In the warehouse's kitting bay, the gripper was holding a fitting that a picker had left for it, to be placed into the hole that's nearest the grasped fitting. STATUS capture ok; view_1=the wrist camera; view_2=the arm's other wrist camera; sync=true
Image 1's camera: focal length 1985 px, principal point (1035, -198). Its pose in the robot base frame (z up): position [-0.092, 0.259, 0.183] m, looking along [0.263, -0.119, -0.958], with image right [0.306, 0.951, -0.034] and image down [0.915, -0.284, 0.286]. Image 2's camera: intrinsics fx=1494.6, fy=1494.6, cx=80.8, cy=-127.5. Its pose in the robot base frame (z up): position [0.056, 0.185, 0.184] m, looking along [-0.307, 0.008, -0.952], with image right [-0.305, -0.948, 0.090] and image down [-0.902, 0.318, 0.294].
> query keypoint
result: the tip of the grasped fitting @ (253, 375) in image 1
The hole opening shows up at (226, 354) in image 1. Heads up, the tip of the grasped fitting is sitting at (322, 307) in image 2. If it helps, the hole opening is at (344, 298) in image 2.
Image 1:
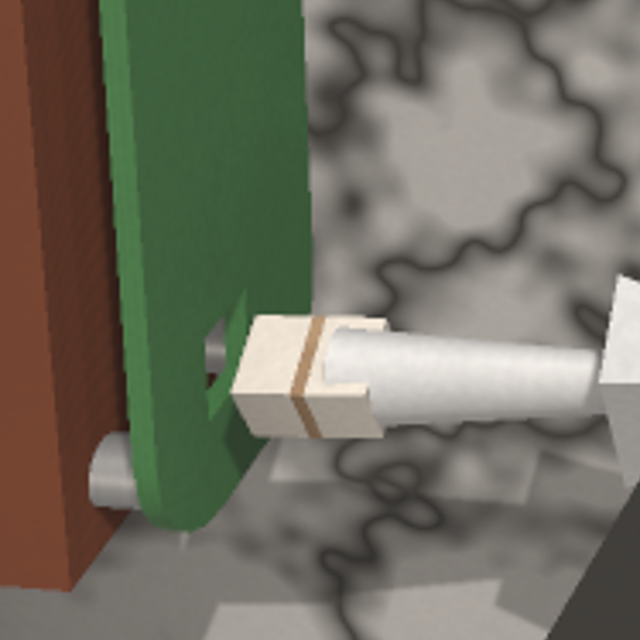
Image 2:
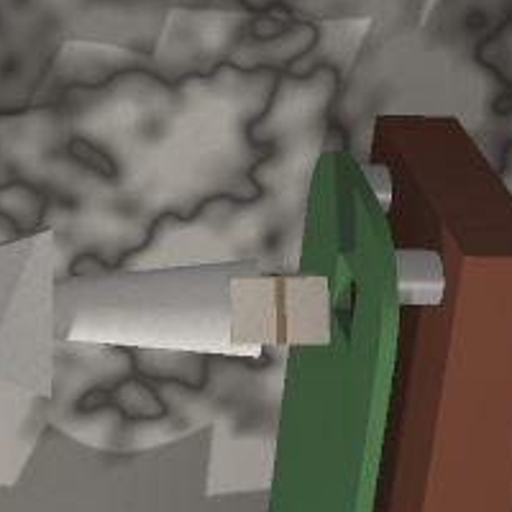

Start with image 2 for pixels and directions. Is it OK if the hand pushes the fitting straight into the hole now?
Not yet. Swing the fitting's tail end 3 degrees closer to the camera, pivoting on its tip. Twist it 28 degrees clockwise, as seen from its tail end. Move the fitting 0.9 mm up in the image and 1.8 mm farther from the camera. Then slide it straight in.
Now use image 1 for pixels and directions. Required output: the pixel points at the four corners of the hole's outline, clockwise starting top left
(243, 291), (247, 368), (209, 419), (205, 339)
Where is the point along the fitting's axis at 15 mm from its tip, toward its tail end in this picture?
(461, 379)
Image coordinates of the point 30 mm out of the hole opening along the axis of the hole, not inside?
(635, 387)
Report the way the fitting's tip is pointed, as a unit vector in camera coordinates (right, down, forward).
[-1.00, -0.02, -0.01]
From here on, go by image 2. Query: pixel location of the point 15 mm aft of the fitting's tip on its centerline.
(169, 308)
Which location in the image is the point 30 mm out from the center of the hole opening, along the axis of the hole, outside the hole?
(42, 295)
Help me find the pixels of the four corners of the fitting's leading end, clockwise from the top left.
(314, 272), (328, 277), (330, 343), (316, 336)
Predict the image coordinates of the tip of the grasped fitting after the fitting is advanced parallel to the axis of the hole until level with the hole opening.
(349, 307)
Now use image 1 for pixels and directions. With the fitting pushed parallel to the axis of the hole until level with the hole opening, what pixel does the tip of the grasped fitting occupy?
(215, 372)
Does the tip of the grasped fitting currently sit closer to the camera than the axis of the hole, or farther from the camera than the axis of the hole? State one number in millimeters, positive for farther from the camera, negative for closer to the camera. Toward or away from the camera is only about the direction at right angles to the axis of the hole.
-1.5
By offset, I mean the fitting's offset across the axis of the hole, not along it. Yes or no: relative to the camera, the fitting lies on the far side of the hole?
No
